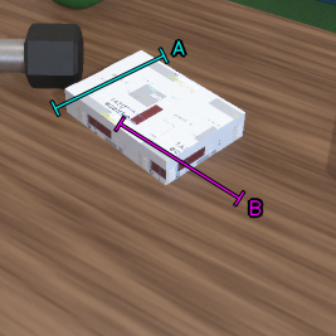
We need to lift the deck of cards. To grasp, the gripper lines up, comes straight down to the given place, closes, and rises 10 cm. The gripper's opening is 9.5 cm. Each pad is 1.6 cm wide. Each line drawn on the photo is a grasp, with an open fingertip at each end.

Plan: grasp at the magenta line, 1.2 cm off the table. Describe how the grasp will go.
A finger hits the deck of cards on the way in.
